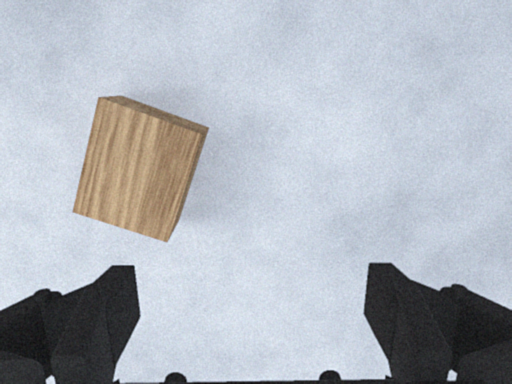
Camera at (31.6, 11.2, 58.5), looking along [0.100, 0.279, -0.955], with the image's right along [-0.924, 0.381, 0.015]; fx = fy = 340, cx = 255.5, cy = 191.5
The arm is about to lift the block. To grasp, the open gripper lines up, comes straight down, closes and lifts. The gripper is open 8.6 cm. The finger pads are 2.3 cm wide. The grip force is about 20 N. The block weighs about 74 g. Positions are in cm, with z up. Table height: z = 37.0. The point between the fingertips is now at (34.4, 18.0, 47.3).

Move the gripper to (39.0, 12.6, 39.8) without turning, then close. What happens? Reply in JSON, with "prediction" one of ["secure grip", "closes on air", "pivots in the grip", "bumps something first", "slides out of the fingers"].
{"prediction": "secure grip"}

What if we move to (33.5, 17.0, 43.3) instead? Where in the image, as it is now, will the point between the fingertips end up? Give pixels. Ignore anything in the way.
(261, 219)

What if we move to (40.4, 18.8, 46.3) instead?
(130, 338)

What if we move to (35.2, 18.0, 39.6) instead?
(238, 221)
